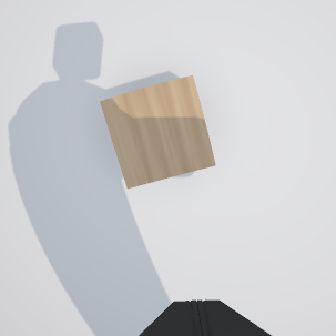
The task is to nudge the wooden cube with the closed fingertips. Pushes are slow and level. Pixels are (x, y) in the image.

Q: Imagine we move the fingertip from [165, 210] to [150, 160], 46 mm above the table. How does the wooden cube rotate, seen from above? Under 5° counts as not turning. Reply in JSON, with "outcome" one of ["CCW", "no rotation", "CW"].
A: {"outcome": "CW"}
